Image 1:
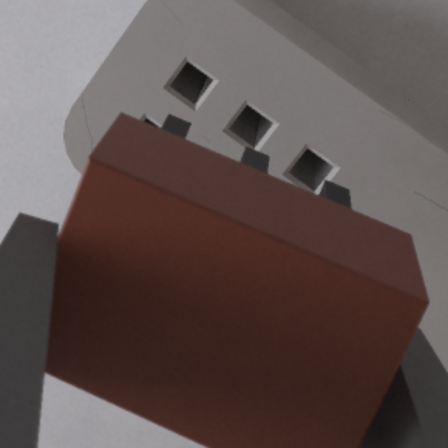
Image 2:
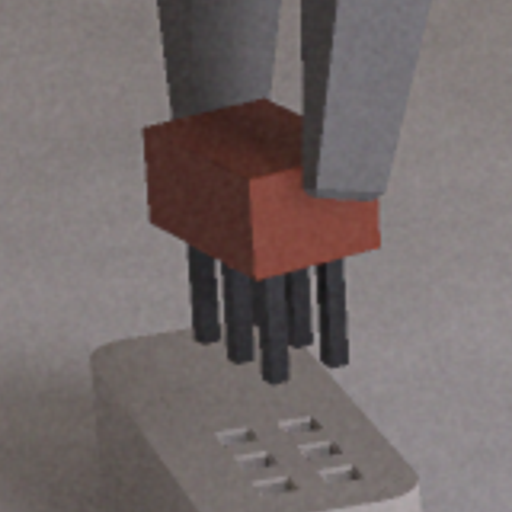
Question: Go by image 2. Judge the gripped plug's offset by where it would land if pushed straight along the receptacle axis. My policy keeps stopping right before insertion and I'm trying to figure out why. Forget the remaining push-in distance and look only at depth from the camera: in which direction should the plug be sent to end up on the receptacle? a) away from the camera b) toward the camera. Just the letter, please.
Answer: b
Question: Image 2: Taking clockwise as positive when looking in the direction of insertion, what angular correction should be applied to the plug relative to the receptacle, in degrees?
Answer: 14°
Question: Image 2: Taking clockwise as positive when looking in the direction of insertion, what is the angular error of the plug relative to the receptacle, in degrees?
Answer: -14°
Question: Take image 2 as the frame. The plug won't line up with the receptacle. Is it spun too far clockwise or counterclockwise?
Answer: It's spun 14° too far counterclockwise.
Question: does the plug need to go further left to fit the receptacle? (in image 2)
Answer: no
